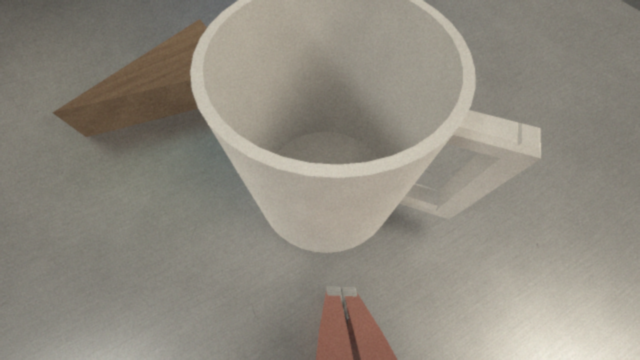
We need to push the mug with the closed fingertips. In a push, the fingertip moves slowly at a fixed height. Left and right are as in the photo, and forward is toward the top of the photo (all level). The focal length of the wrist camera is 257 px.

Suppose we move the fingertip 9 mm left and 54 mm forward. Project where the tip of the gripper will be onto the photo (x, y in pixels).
(321, 194)

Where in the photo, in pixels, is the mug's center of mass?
(338, 154)

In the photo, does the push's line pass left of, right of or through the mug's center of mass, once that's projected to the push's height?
Left of it

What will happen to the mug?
It slides, and turns clockwise by about 10° (seen from above).
